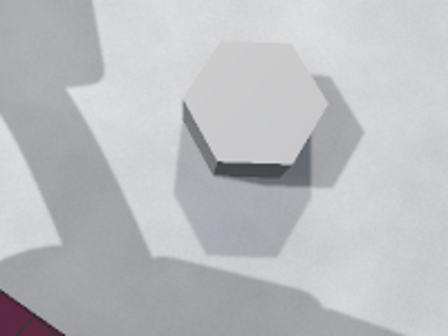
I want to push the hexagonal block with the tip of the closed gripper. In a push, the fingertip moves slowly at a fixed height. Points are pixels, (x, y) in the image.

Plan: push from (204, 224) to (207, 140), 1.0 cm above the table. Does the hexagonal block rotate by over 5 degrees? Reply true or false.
true
